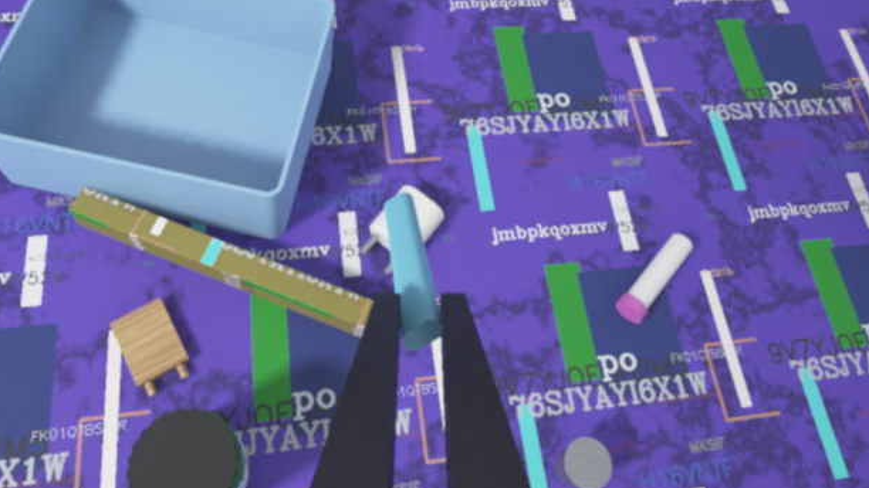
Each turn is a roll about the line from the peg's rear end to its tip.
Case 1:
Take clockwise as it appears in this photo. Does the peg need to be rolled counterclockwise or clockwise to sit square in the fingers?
clockwise
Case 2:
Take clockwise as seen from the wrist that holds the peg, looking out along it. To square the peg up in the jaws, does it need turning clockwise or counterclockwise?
clockwise
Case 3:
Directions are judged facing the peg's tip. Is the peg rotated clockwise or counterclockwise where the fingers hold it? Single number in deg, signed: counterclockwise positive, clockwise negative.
-31
